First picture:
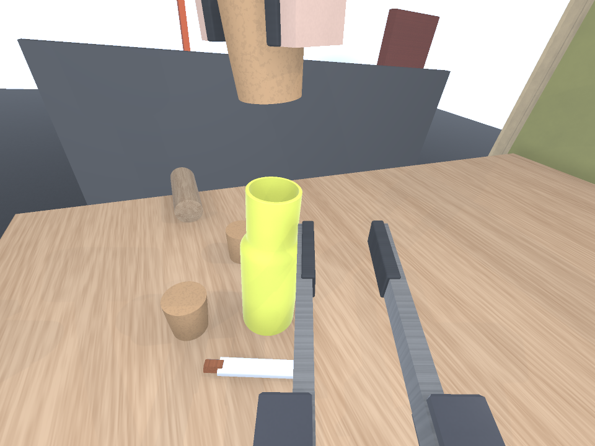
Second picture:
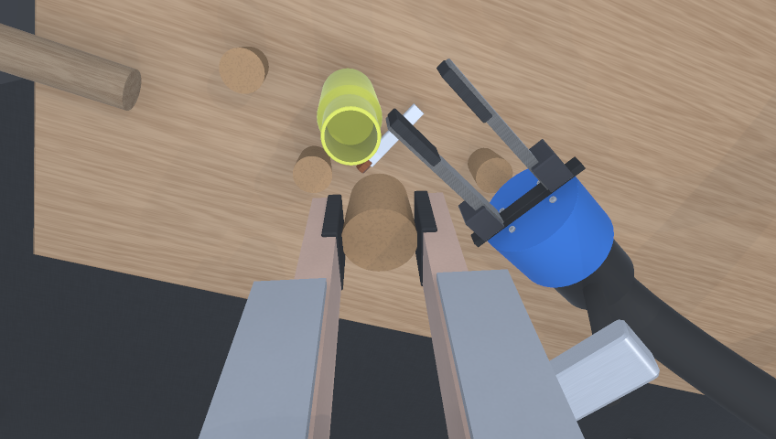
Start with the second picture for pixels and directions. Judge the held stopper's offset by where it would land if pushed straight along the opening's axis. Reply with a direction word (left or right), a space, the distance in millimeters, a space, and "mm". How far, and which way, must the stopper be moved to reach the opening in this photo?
left 10.0 mm

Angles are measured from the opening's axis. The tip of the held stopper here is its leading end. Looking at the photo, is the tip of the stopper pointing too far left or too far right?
It's pointing too far right.

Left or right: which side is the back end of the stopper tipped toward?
Left

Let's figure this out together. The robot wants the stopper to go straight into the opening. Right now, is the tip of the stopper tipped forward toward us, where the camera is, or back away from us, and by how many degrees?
Forward toward us, 6 degrees.

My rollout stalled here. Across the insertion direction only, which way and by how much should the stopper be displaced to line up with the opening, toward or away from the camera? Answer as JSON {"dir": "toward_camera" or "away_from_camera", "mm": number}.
{"dir": "toward_camera", "mm": 15.8}

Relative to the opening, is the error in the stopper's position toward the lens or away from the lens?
Away from the lens
